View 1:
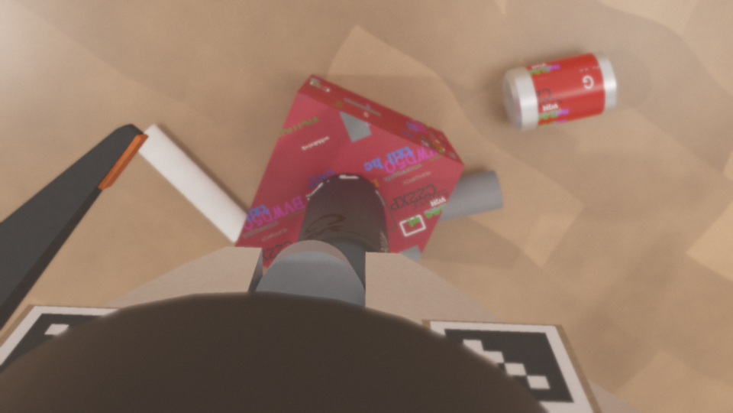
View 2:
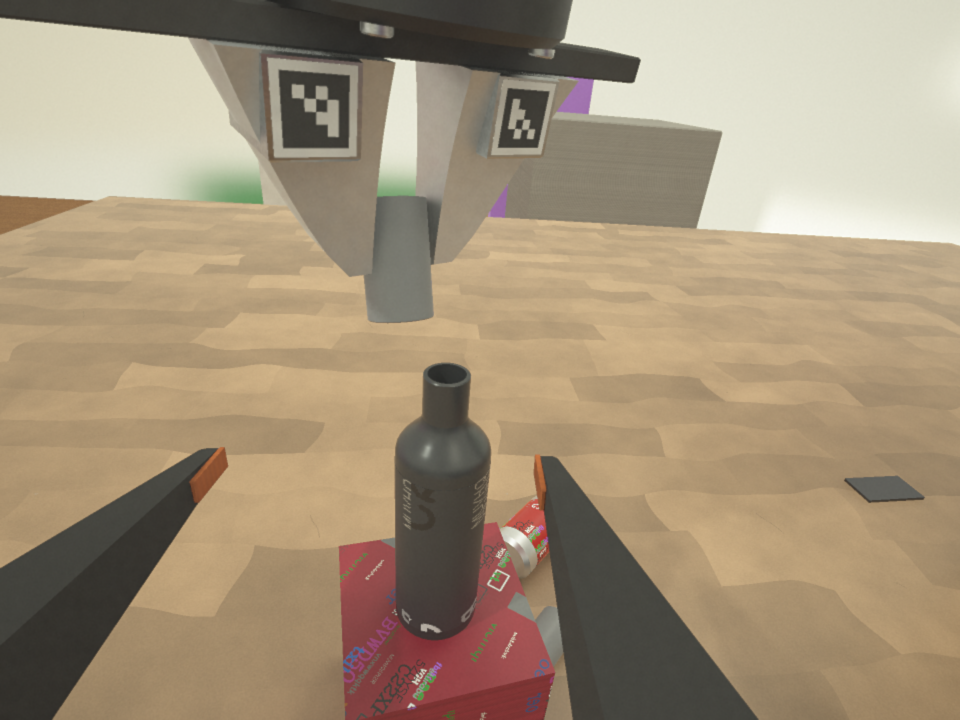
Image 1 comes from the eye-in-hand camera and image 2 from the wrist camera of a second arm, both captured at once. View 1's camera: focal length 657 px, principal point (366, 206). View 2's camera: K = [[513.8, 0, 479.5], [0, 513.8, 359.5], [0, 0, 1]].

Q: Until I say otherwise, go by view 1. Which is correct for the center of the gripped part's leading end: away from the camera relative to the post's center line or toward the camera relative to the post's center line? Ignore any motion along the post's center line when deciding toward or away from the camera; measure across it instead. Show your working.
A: View 1: leading end at (310, 284), post at (336, 330)
View 2: leading end at (401, 318), post at (447, 373)
Let g be the gap along the axis, d the offset away from view 1's camera, and s the offset to the right in view 1
s ≈ -6.2 mm
In view 1 it looks -8.2 mm out along the axis: 0.46 g + 0.89 d + 0.04 s = -8.2
In view 2 it looks 13.4 mm out along the axis: 0.87 g - 0.44 d + 0.24 s = 13.4
Solving: g = 10.0 mm, d = -14.1 mm
Answer: Toward

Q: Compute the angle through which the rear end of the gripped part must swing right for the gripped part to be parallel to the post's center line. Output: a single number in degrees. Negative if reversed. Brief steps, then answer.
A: Leading end at (310, 284)
10 mm back along its center line: (310, 291)
If it were straight, that would be at (306, 306)
The difference has a component of 2.2 px right
At about 5.77 px/mm, that's 2.2 / 5.77 = 0.4 mm
Its rear end leans asin(0.4 / 10) = 2° that way, so its leading end points left
Answer: -2

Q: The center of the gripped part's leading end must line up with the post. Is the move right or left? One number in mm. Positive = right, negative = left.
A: 6.2

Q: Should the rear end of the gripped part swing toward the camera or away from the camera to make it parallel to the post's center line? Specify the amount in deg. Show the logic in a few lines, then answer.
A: If it were straight, the gripped part would be seen about 24° from end-on
It's seen about 7° from end-on
Its rear end leans 24 - 7 = 17° toward the camera, so its leading end points away from the camera
Answer: Away, 17°
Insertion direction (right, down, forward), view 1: [-0.01, -0.29, 0.96]
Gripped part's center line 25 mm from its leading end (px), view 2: (393, 215)
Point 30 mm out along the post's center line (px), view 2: (453, 255)
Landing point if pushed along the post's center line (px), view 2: (401, 353)
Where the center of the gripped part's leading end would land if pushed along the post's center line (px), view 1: (314, 264)

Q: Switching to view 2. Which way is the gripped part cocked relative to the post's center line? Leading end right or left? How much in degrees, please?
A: Right, 5°

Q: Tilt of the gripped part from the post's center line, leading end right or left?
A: Right

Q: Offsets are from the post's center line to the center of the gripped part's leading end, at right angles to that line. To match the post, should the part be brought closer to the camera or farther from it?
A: Closer
